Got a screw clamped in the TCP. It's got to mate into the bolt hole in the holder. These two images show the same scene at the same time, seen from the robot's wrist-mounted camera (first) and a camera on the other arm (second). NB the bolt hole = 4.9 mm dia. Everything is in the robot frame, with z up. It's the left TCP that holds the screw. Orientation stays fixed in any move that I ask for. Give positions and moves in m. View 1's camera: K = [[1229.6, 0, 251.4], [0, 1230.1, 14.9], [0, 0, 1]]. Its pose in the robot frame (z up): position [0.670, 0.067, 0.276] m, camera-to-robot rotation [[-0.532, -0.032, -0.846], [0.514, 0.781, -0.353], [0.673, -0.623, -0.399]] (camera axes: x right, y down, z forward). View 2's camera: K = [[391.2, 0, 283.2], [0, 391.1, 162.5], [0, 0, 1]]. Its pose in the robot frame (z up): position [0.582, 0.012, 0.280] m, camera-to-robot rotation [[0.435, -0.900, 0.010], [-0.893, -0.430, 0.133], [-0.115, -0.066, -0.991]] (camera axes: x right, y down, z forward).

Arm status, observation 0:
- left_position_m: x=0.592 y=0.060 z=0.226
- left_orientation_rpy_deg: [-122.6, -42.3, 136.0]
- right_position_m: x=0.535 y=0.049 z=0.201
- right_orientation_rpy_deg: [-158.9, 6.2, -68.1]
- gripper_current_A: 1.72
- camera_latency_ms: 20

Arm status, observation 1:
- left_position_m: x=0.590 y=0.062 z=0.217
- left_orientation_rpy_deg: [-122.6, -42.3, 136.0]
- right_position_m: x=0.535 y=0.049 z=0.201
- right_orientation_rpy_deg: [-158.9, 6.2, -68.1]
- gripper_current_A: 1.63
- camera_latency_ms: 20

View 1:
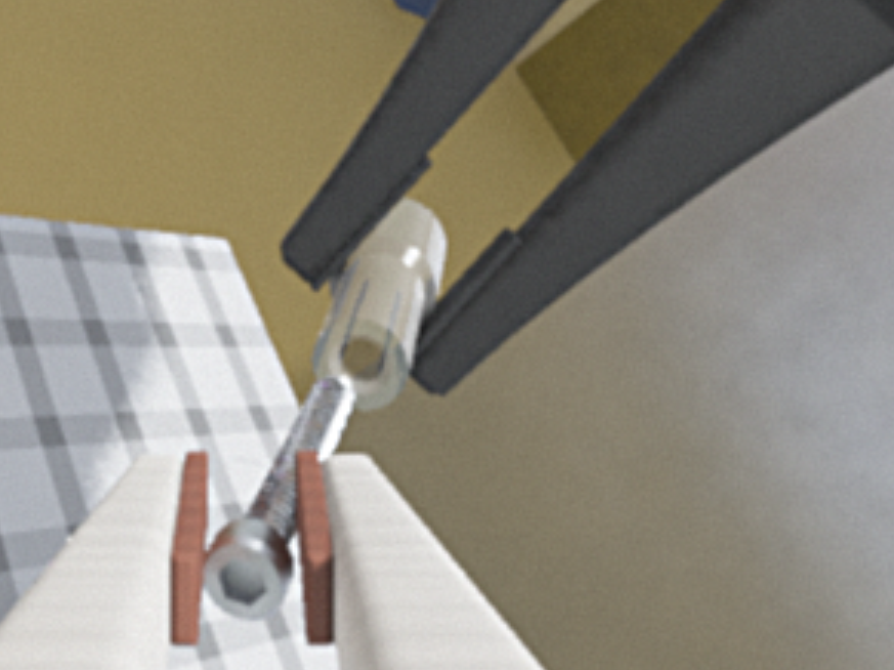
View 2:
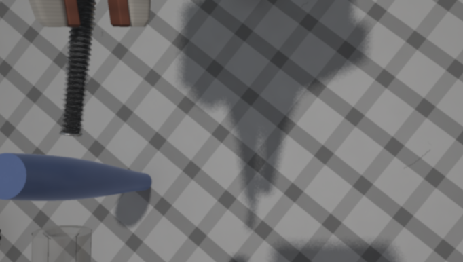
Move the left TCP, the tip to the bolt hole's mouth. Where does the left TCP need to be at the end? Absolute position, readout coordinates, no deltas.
x=0.571 y=0.059 z=0.210
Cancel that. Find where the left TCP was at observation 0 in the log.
x=0.592 y=0.060 z=0.226
